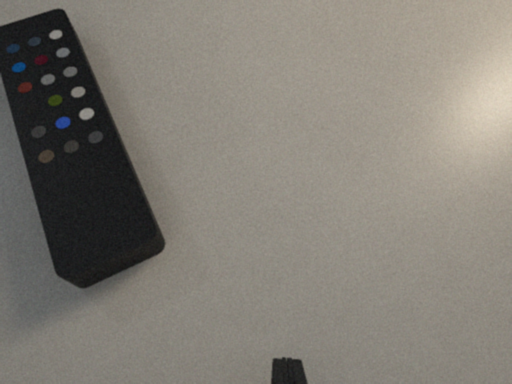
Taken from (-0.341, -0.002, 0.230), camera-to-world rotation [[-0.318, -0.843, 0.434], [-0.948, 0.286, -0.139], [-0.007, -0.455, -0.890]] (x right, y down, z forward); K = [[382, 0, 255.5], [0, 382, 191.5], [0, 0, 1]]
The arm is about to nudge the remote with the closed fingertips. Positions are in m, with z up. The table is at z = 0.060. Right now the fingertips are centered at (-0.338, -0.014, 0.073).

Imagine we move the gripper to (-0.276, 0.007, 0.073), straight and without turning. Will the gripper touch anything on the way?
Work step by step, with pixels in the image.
Path of the gripper's tip: (286, 366) to (191, 235)
Height above the table: 0.013 m to 0.013 m
Nothing is in the way.
Answer: No.
